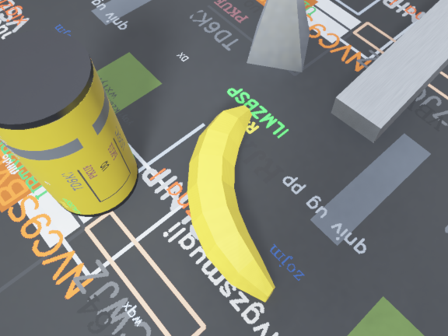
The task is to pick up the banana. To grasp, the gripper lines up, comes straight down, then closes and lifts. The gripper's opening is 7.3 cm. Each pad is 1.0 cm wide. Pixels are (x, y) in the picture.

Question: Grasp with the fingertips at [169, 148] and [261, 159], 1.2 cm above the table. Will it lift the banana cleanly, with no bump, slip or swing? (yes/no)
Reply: yes
